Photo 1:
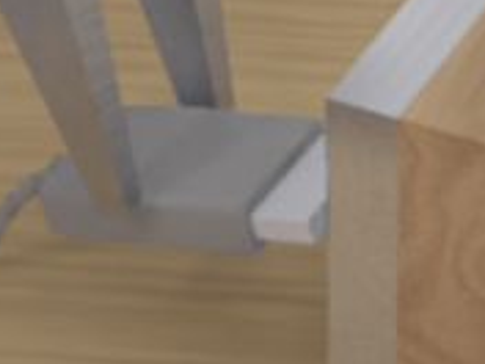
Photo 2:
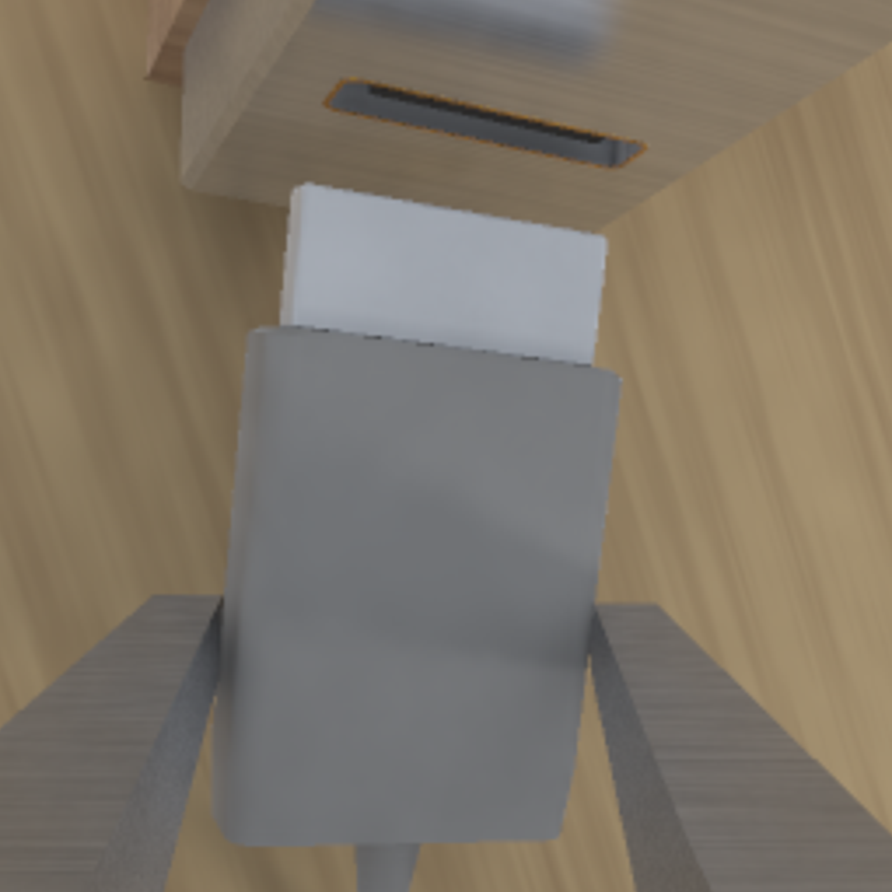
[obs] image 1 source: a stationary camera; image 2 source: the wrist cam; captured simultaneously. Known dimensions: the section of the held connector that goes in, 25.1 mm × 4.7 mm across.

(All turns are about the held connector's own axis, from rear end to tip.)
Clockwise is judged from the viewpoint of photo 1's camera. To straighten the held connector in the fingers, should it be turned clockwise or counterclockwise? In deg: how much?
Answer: Clockwise, 18 degrees

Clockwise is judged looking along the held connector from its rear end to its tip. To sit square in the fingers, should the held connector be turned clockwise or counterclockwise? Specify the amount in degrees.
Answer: Counterclockwise, 18 degrees

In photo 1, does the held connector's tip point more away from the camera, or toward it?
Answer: Toward

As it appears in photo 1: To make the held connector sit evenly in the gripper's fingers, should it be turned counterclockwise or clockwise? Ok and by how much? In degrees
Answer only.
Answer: Clockwise, 18 degrees
